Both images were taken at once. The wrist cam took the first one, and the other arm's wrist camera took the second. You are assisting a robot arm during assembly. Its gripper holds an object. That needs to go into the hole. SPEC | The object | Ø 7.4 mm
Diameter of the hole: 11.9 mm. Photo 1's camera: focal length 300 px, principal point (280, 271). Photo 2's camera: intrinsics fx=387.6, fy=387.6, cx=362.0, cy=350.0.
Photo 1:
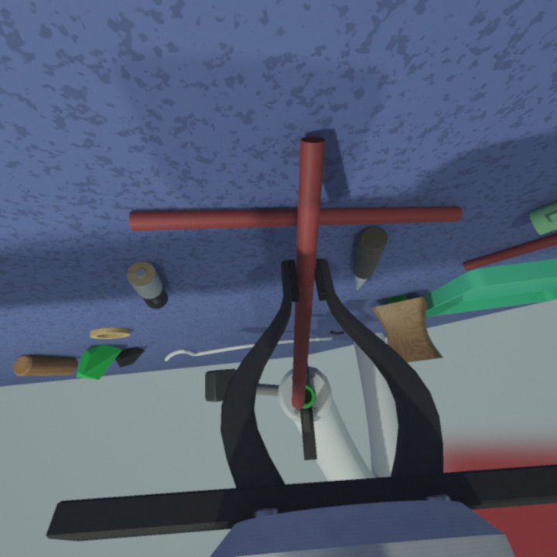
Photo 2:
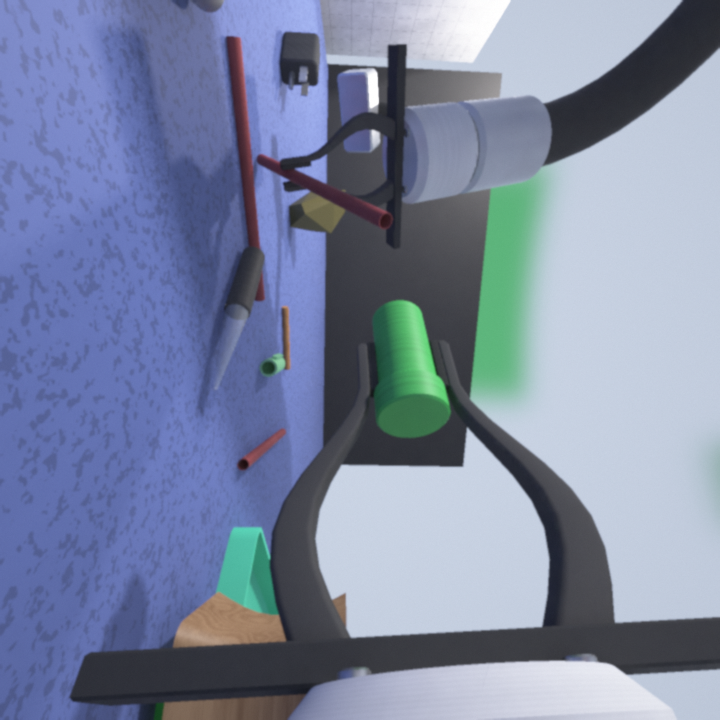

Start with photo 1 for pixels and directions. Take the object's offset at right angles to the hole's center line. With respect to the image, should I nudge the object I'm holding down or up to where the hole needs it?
up
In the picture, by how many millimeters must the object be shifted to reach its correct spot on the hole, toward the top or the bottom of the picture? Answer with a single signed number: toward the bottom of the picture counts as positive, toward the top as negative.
-1.7 mm
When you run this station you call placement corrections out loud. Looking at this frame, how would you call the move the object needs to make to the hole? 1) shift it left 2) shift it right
2
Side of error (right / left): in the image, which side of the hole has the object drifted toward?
Left
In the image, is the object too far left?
Yes
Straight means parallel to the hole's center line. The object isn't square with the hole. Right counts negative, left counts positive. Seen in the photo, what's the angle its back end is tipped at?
-4°
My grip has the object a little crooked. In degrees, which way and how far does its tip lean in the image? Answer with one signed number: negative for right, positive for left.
4°
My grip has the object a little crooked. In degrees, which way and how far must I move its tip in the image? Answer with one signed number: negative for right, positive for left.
-4°
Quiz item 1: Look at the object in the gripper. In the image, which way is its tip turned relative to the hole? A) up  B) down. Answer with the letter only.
B
